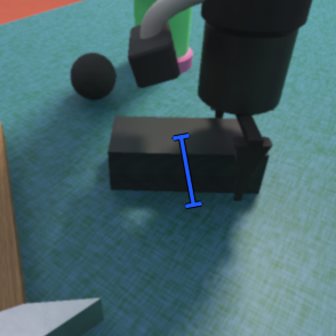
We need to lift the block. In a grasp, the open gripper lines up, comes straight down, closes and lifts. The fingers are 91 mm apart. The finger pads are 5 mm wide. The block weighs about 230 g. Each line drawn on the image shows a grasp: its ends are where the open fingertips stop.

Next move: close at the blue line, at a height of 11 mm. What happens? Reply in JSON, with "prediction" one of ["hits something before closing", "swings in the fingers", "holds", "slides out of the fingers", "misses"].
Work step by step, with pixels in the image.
Open fingertips: (181, 137) and (193, 204)
Way in: clear.
The fingers overlap it by 28 mm from their tips.
Width at the pads: 53 mm
Once gripped, the pads press on it head-on.
Weight: about 230 g
Center of mass: (183, 153), 2 mm horizontally from the middle of where it's gripped
The pads can hold that.
Answer: {"prediction": "holds"}
